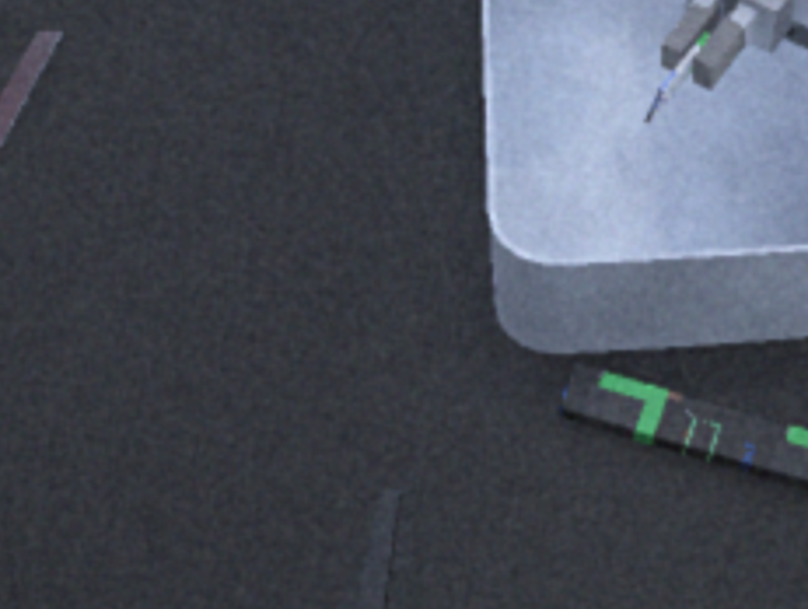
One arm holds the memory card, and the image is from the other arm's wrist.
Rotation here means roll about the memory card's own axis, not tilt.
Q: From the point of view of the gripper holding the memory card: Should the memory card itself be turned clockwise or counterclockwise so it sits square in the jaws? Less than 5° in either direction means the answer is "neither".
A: Clockwise

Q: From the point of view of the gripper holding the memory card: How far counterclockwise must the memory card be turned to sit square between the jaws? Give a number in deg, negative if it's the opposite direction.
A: -14
